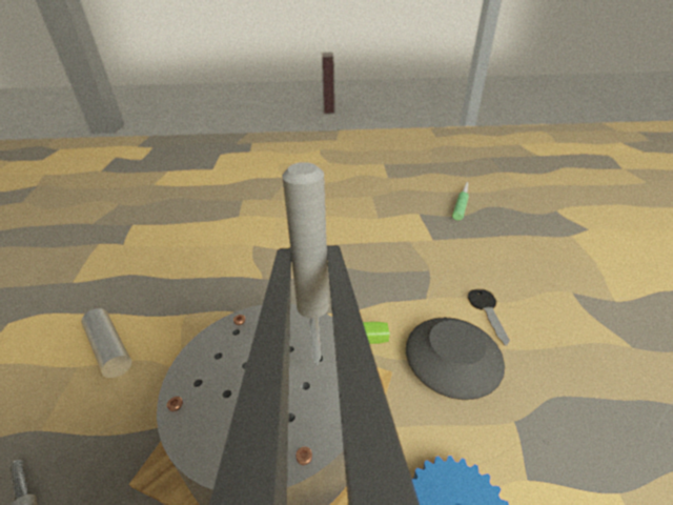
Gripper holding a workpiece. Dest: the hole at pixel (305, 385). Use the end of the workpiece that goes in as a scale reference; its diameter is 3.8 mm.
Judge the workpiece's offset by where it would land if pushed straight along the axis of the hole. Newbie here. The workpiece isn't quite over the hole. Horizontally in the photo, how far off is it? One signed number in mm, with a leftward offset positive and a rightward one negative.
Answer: -6.0 mm
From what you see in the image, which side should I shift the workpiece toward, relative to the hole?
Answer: The left
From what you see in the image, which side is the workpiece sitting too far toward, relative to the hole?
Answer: The right
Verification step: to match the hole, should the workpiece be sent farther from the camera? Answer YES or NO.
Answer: NO
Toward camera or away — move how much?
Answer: 4.2 mm toward the camera.
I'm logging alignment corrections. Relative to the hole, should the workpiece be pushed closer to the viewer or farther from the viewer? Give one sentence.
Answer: It should be pushed closer to the viewer.
